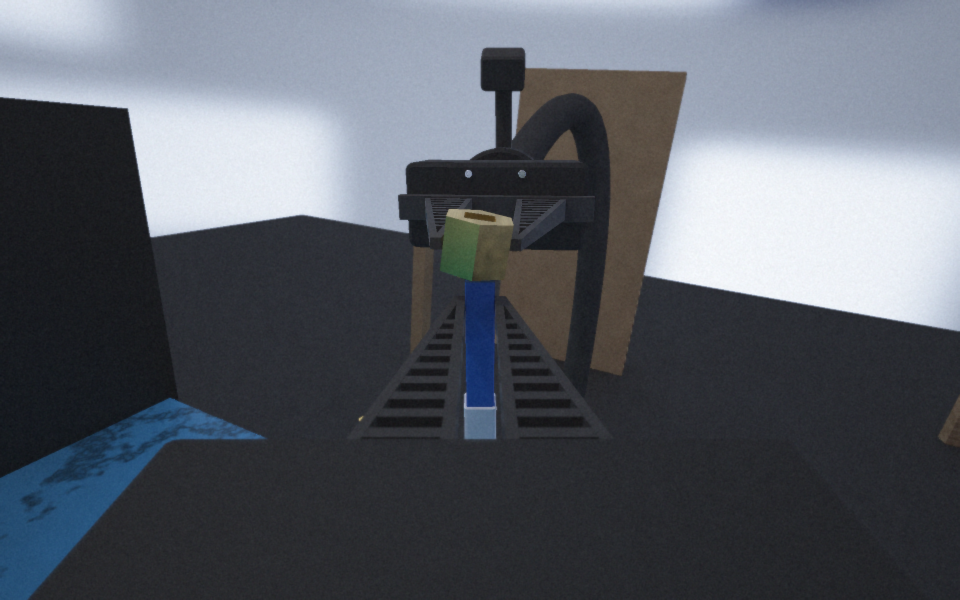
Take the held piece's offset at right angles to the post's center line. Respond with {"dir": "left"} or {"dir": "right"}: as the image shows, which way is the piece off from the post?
{"dir": "left"}
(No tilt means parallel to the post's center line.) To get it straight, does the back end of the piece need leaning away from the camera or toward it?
Away from the camera
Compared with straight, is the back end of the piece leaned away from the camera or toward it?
Toward the camera
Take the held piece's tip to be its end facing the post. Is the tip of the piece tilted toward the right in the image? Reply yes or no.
no
